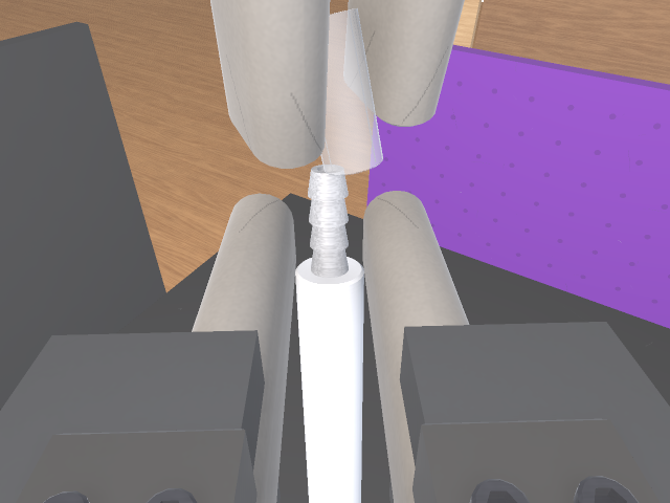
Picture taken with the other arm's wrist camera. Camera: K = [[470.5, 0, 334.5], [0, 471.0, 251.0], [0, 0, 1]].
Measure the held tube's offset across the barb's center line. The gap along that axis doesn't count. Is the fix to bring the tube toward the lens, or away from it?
Away from the lens, 2 mm.
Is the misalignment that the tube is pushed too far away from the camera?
No
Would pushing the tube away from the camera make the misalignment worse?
No
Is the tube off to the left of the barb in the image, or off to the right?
It's off to the right.
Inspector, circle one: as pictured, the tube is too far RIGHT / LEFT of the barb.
Right
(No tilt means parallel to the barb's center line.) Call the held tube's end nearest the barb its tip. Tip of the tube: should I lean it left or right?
Left.
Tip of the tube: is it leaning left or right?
Right.
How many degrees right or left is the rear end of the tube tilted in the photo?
11° left.
